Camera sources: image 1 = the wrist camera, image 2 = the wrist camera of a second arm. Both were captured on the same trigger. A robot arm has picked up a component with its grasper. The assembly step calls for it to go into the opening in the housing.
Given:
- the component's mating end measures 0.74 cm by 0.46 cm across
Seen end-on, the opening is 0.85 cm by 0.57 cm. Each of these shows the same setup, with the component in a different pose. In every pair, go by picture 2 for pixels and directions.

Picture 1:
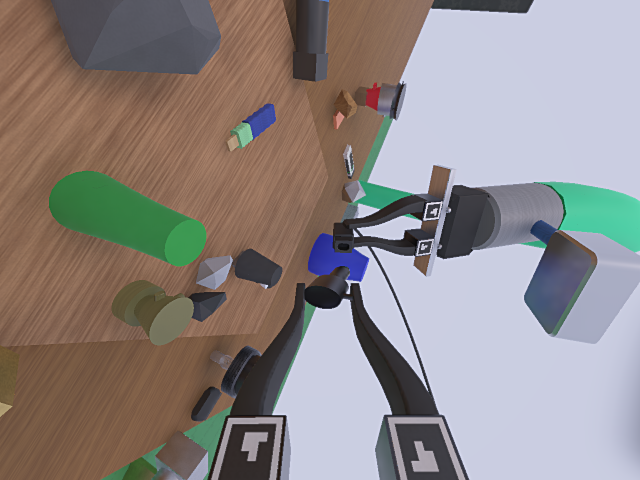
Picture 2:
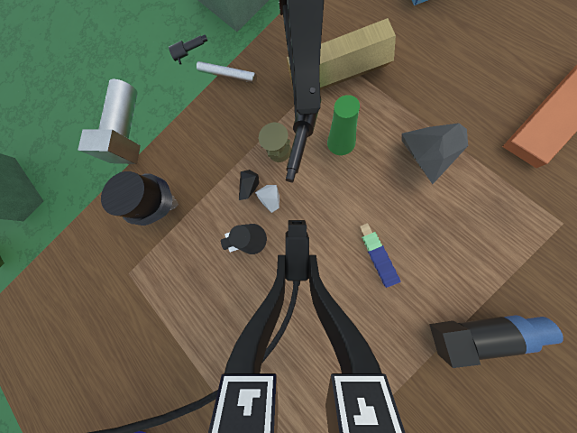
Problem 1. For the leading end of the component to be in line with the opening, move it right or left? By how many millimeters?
Right, 4 mm

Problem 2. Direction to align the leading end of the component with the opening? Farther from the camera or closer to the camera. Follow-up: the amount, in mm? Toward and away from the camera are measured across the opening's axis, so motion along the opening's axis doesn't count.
0 mm

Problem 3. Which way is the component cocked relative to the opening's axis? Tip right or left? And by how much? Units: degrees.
Left, 14°

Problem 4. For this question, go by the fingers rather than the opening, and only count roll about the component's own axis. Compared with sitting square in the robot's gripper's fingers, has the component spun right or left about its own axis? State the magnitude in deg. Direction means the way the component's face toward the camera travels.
Left, 3°

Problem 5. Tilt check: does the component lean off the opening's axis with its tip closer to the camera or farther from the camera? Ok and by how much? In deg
Closer, 16°

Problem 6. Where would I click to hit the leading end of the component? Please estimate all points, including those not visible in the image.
(289, 180)

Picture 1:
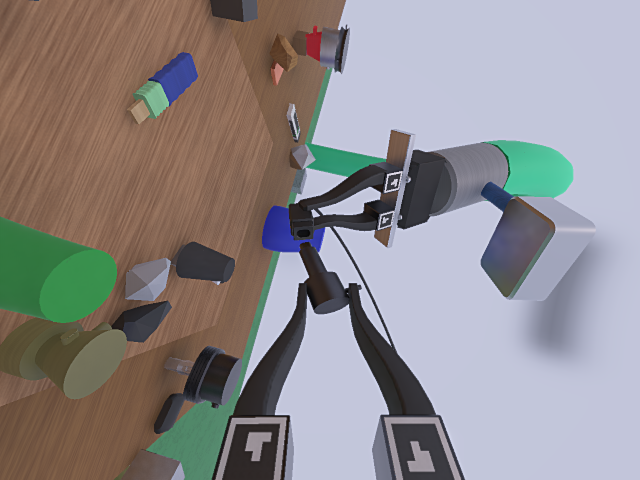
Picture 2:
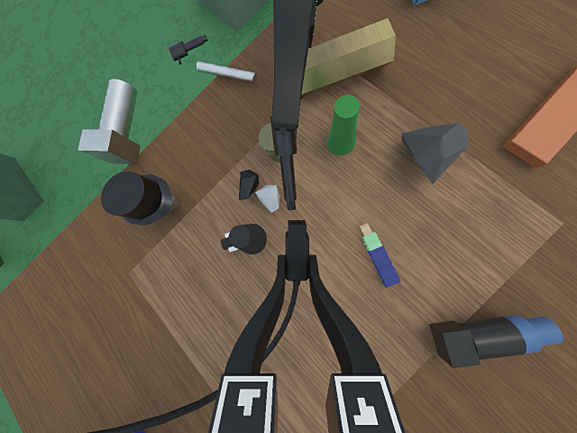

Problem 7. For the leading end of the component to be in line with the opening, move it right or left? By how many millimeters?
Right, 3 mm

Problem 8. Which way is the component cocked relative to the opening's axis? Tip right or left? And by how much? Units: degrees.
Right, 5°

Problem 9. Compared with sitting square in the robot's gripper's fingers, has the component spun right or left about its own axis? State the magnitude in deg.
Left, 2°

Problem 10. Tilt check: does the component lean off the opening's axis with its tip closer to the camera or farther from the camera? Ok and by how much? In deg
Farther, 11°

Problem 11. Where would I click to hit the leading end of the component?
(291, 208)

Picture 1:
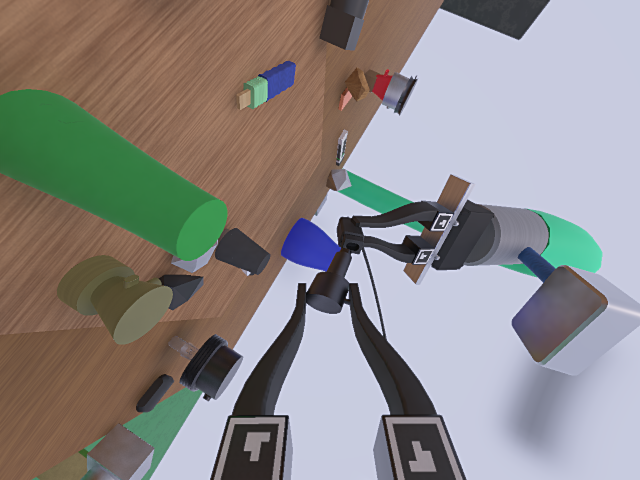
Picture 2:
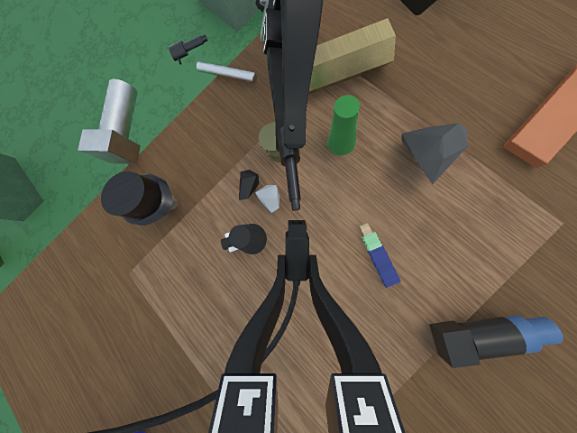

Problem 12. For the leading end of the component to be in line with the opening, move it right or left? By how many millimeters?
0 mm

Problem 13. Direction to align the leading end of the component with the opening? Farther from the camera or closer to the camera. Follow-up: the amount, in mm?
Closer, 5 mm

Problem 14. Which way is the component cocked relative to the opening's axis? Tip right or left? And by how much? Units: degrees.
Right, 7°

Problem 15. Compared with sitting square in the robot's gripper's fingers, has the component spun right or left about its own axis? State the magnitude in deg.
Left, 5°

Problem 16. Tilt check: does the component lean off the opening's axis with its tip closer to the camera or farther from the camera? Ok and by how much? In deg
Closer, 18°

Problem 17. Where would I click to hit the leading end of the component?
(296, 209)

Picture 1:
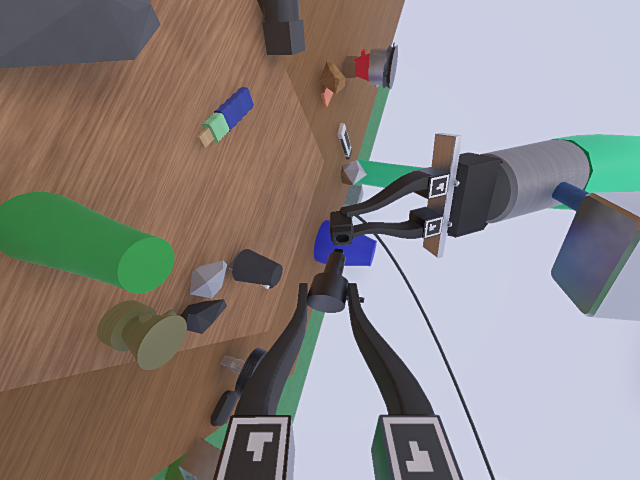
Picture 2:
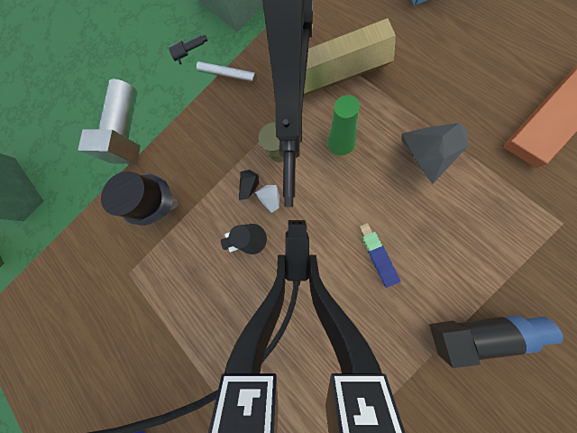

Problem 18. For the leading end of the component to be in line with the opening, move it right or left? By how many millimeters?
Right, 5 mm

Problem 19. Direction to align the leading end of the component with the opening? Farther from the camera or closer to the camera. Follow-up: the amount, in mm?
Closer, 3 mm

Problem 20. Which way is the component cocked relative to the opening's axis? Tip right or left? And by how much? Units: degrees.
Left, 1°

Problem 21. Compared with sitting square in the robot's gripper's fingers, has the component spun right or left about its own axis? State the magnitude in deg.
0°

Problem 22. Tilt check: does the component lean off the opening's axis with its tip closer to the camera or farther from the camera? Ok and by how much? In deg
Closer, 9°

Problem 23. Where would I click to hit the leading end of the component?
(288, 207)
